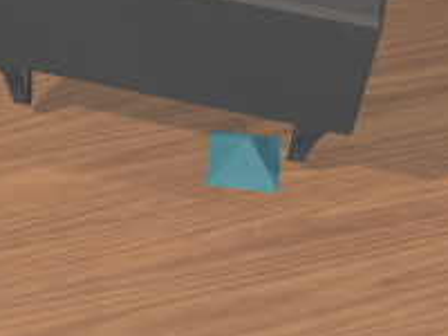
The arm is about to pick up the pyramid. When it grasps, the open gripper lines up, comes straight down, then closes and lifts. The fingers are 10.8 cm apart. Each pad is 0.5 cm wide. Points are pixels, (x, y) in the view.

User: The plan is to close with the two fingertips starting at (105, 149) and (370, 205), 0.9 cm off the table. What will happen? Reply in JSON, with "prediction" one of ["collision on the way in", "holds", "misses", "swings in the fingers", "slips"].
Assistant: {"prediction": "misses"}
